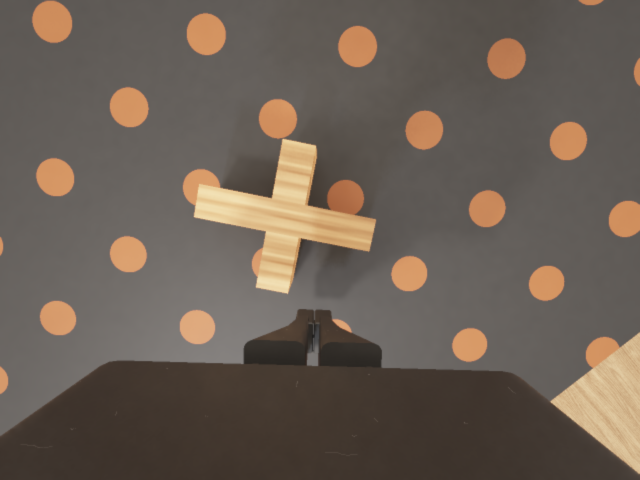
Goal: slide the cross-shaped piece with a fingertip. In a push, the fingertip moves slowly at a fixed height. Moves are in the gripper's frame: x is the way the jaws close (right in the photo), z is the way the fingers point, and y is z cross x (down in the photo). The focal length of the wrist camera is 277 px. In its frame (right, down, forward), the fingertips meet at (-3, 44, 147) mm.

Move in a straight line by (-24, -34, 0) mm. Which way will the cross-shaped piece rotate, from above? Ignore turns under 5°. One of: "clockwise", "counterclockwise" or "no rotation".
clockwise

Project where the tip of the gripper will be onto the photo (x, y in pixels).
(269, 259)

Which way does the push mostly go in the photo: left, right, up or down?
up

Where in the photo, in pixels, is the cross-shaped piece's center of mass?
(288, 217)
